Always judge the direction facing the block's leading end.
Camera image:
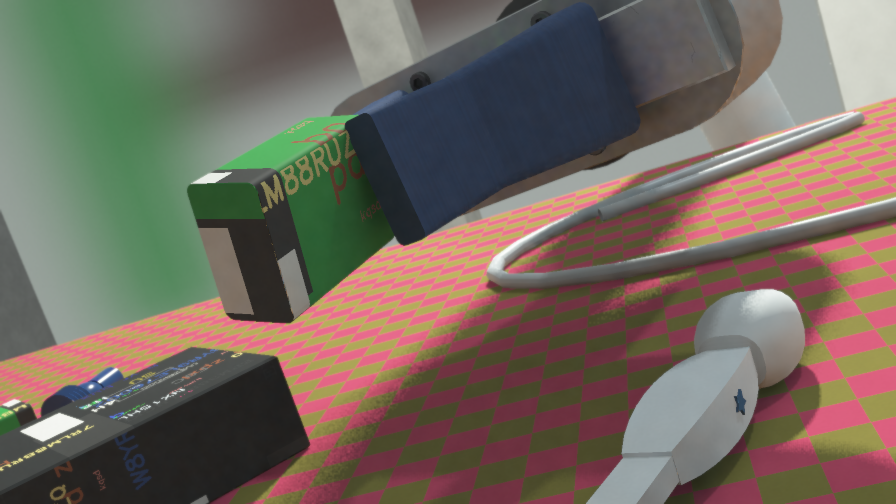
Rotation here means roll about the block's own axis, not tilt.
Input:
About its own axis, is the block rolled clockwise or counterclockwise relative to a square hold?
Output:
clockwise
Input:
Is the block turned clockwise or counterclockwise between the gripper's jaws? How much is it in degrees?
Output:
18 deg clockwise
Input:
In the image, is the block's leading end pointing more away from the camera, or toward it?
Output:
toward
